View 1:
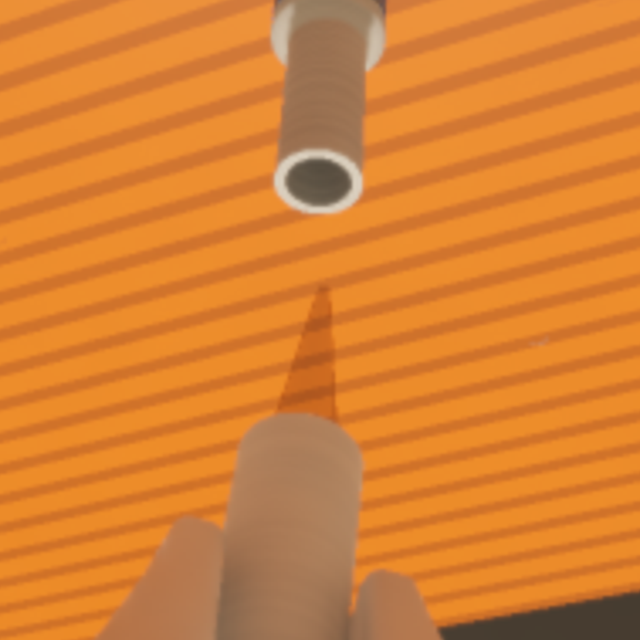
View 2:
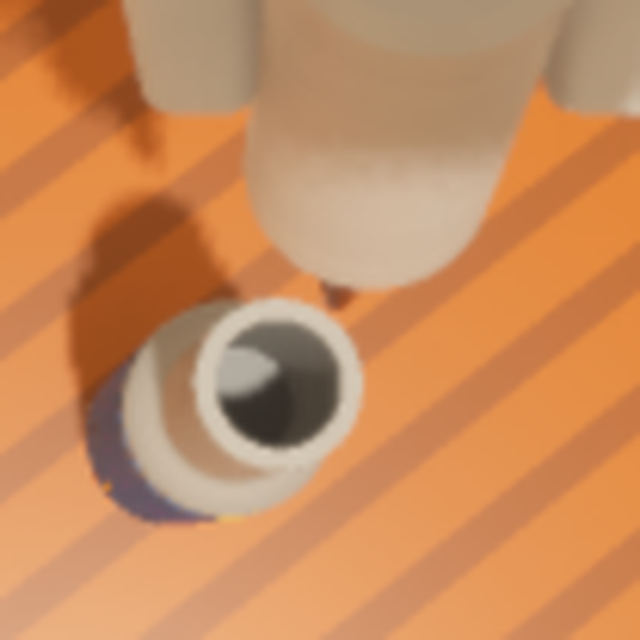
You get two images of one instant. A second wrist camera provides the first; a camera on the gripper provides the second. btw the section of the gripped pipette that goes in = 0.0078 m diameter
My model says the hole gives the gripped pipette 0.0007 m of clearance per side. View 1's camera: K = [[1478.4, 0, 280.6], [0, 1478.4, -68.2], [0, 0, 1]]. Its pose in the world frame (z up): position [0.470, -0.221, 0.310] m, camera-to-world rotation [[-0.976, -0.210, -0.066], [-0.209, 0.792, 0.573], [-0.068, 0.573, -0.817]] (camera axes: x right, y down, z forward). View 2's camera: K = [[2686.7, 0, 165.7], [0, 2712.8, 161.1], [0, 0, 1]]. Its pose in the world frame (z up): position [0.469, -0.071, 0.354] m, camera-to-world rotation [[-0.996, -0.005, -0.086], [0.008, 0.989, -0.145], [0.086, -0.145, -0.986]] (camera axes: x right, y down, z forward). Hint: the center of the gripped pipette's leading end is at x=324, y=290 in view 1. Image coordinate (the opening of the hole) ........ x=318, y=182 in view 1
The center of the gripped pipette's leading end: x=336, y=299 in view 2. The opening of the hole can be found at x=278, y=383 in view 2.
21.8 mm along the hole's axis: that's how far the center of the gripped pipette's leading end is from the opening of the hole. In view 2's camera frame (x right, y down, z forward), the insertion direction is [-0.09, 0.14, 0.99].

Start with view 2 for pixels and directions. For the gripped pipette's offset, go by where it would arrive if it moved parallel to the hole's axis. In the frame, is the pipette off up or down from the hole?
up
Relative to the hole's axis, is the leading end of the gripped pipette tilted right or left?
right
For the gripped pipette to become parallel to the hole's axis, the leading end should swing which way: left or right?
left
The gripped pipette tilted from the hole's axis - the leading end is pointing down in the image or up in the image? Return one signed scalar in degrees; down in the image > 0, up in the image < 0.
9
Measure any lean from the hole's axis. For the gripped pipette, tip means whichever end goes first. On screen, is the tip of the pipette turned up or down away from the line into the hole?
down
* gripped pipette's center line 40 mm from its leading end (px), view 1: x=286, y=557
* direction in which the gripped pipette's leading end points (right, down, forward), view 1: [0.12, -0.42, 0.90]
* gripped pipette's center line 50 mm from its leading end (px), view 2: x=404, y=17
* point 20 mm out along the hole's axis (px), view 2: x=319, y=363
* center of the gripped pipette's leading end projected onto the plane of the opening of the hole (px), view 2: x=290, y=329
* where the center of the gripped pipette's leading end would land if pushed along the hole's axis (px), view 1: x=331, y=163
